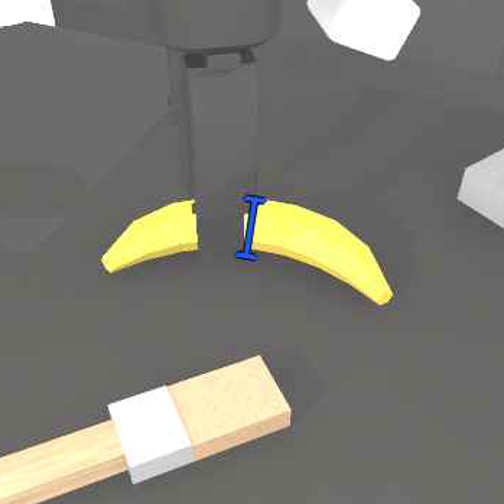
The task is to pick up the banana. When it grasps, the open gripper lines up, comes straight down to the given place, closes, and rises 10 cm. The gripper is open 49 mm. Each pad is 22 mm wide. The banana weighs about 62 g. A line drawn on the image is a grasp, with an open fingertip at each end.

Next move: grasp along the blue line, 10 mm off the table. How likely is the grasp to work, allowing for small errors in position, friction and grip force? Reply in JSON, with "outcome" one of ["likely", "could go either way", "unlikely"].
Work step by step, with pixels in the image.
Open fingertips: (246, 255) and (254, 199)
Way in: clear.
The fingers overlap it by 15 mm from their tips.
Width at the pads: 29 mm
Once gripped, the pads press on it about 5° from head-on.
Weight: about 62 g
Center of mass: (251, 235), 8 mm horizontally from the middle of where it's gripped
The pads can hold that.
Answer: {"outcome": "likely"}
